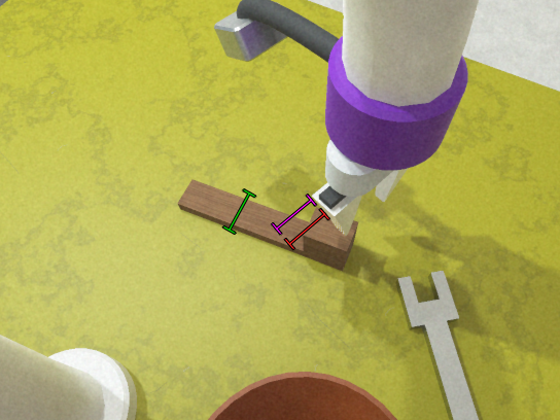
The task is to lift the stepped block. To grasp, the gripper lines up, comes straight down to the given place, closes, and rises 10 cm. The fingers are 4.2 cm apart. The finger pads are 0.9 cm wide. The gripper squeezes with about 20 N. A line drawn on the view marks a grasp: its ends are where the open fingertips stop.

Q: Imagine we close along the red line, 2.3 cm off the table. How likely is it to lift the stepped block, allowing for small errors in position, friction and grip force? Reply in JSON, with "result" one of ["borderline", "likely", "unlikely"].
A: {"result": "unlikely"}
